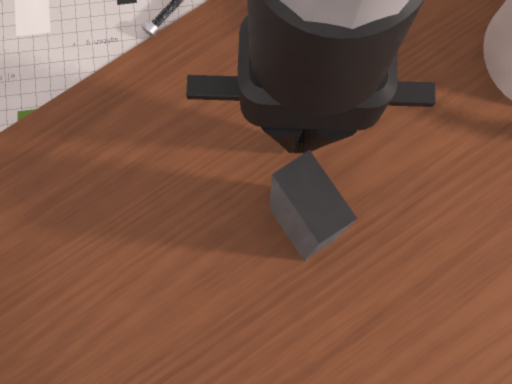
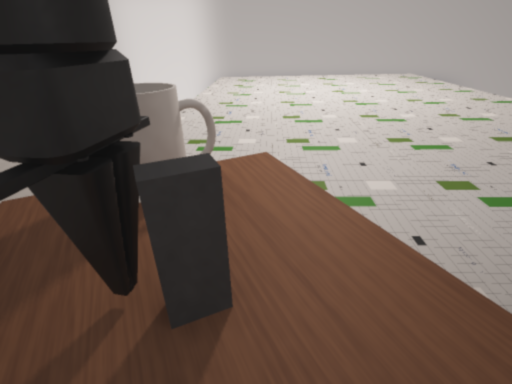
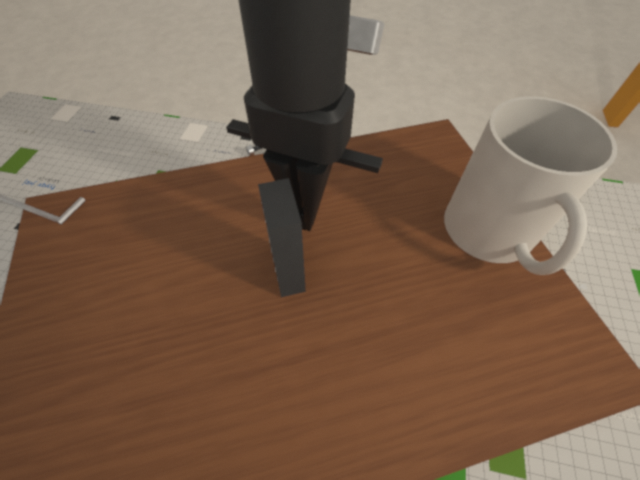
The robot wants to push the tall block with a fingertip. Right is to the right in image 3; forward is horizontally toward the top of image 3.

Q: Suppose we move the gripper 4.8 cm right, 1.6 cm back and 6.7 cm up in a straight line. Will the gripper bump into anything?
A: No.
